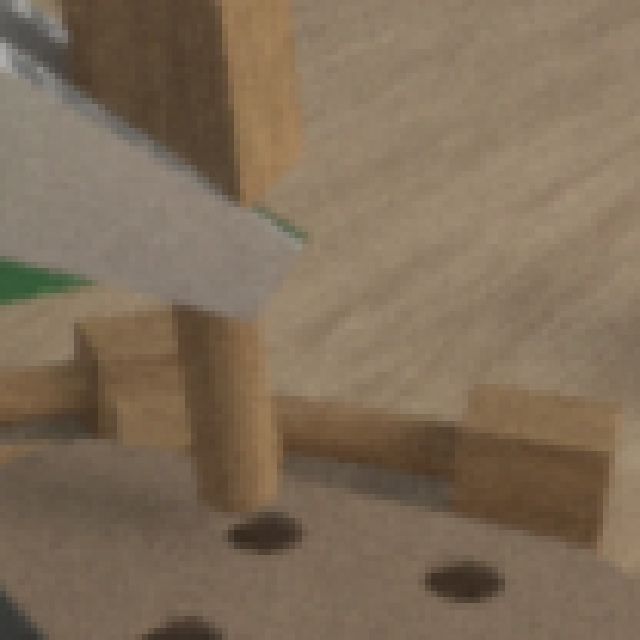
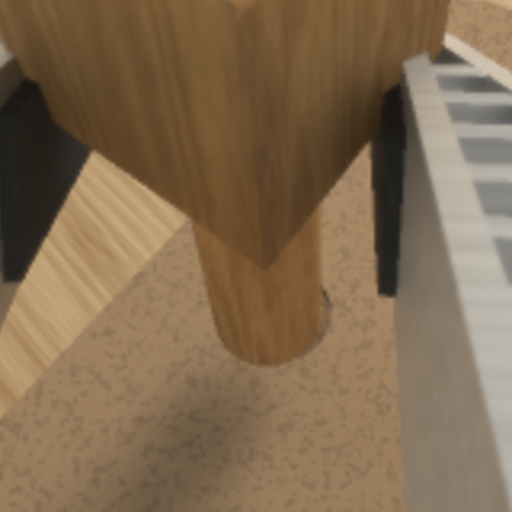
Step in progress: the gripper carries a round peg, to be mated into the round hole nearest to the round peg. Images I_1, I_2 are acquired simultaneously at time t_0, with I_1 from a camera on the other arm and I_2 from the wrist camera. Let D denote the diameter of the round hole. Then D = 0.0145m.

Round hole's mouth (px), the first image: [262, 531]
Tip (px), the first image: [239, 498]
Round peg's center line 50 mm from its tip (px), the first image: [206, 236]
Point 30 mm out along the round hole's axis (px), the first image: [269, 380]
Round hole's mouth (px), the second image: [279, 312]
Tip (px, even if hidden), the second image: [268, 317]
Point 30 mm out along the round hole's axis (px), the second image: [274, 189]
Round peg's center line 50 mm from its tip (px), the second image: [246, 131]
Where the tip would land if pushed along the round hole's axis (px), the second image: [270, 340]
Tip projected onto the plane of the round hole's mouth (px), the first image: [238, 530]
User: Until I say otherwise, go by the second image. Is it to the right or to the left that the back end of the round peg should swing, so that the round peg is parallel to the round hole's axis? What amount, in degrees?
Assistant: Right, 1 degree
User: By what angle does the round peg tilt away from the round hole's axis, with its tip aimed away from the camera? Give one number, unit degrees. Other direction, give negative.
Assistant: 8
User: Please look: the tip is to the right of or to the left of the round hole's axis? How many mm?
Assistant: Left, 1.4 mm
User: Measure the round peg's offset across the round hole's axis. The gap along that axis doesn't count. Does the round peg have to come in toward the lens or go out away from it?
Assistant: out
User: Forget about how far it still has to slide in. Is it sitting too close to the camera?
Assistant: Yes
